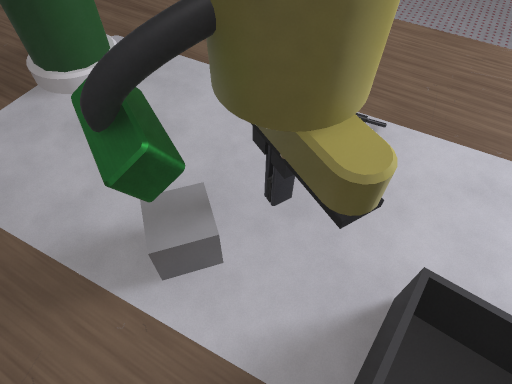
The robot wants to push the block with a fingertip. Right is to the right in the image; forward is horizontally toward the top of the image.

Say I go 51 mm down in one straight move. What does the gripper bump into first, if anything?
The table
